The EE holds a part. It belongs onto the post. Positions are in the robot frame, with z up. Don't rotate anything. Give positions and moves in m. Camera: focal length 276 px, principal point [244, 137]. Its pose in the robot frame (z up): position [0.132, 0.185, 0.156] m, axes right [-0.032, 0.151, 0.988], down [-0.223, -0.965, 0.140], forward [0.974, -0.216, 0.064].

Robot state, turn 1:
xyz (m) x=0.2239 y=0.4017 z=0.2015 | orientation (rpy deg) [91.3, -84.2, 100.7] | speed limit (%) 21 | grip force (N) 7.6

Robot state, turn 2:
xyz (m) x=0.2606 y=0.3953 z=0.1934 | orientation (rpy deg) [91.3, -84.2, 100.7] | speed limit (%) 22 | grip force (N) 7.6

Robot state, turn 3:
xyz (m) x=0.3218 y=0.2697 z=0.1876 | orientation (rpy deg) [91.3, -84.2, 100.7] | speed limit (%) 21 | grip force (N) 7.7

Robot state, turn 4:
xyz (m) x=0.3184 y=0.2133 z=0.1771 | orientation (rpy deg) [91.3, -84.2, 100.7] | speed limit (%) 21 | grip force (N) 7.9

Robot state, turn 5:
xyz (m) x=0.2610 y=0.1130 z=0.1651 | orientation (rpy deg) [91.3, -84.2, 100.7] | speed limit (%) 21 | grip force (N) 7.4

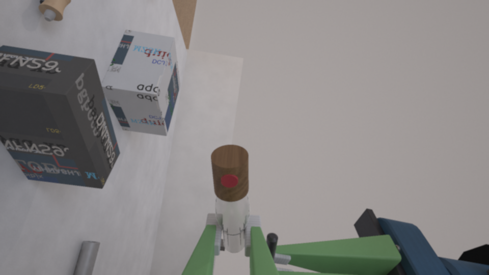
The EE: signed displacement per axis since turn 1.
x=0.0371 y=-0.2887 z=-0.0364
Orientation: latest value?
[91.3, -84.2, 100.7]
